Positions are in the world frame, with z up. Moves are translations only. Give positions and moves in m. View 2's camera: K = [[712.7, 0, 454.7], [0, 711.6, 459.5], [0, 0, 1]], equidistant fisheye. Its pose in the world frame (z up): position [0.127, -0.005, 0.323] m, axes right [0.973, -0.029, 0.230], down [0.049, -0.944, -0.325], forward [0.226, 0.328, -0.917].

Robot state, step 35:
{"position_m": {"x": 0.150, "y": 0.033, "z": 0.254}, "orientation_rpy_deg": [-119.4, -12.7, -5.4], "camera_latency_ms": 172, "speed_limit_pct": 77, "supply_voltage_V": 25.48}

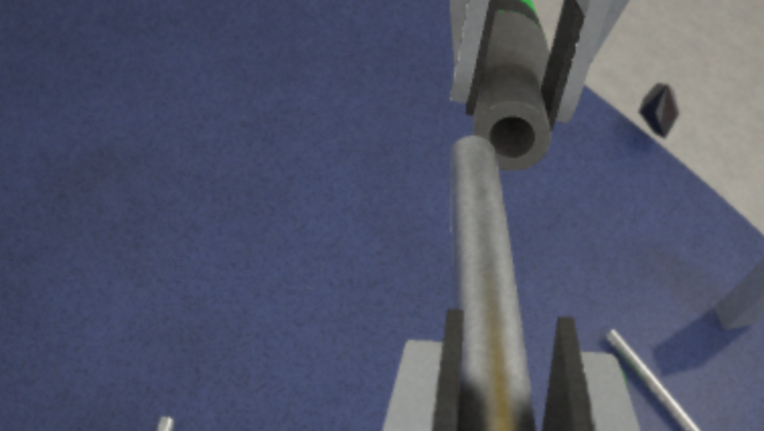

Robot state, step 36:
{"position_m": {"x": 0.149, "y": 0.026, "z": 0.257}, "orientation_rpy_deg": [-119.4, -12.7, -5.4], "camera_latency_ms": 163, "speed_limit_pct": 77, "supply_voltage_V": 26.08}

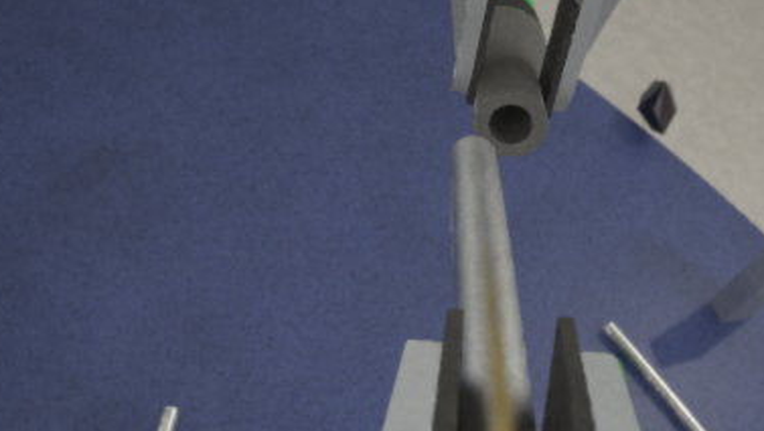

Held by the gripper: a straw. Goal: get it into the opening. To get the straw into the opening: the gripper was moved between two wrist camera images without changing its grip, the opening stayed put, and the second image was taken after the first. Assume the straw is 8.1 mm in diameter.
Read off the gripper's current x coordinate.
0.149 m
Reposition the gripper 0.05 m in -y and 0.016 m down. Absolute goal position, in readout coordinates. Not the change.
{"x": 0.149, "y": -0.024, "z": 0.241}
